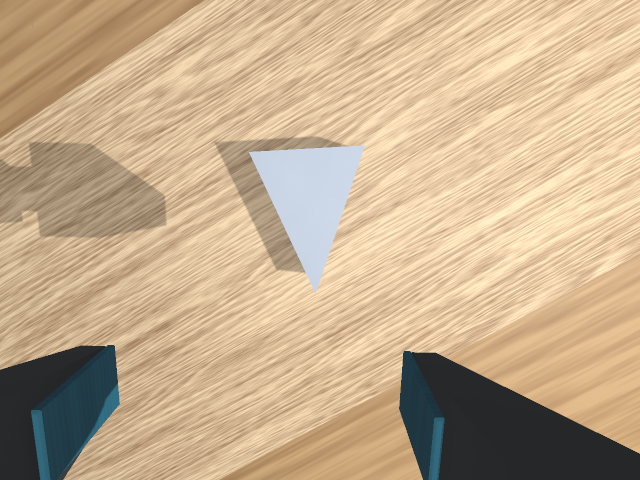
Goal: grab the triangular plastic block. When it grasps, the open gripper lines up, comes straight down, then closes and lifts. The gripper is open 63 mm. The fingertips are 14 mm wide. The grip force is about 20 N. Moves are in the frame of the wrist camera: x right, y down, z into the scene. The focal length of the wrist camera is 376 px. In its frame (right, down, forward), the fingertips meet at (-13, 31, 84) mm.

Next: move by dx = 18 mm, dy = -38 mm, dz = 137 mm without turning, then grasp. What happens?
It's held firmly, and lifts cleanly.
